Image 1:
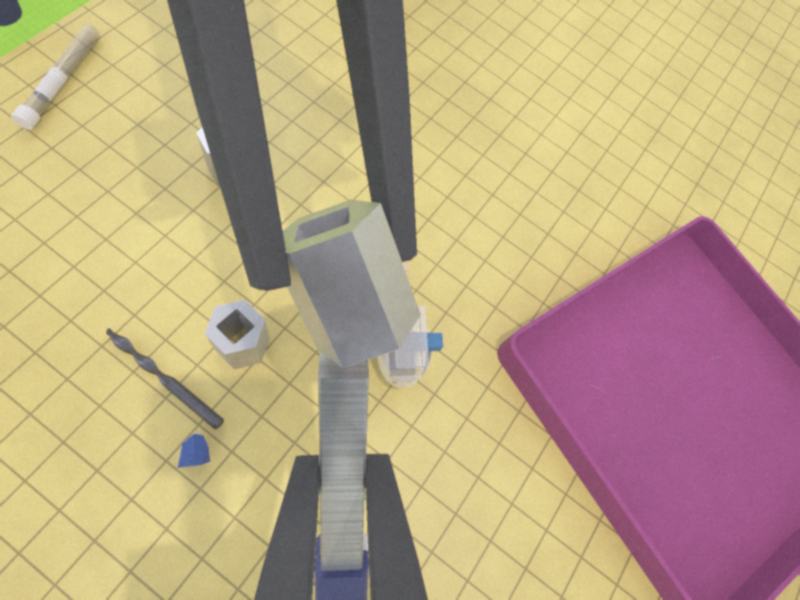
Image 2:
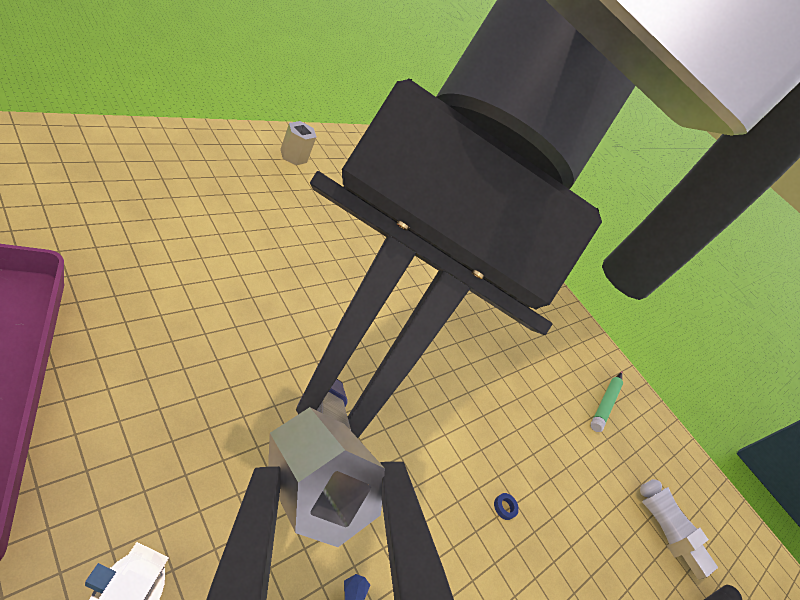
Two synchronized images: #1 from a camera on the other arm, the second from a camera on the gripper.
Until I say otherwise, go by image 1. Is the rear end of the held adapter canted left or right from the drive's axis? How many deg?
left, 21.8°

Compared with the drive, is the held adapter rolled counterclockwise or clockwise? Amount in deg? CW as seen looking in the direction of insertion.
counterclockwise, 0.3°

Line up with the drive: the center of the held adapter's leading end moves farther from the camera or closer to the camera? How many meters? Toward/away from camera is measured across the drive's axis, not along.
closer, 0.003 m

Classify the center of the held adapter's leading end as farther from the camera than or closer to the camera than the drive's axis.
farther
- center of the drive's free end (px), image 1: (343, 363)
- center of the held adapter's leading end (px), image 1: (369, 333)
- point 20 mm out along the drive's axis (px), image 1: (344, 294)
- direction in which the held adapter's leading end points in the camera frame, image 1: [0.32, 0.84, 0.45]
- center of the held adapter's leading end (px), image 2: (306, 448)
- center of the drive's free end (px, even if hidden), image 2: (328, 445)
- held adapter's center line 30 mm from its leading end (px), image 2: (339, 497)
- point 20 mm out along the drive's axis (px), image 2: (329, 462)
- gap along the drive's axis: 0.007 m
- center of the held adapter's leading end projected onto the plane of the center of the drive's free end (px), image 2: (307, 442)
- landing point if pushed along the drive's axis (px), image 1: (368, 358)

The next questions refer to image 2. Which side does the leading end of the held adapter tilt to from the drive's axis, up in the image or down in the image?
up

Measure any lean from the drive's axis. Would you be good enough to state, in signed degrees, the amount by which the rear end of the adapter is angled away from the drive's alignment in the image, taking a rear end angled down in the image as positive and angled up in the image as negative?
+11.5°
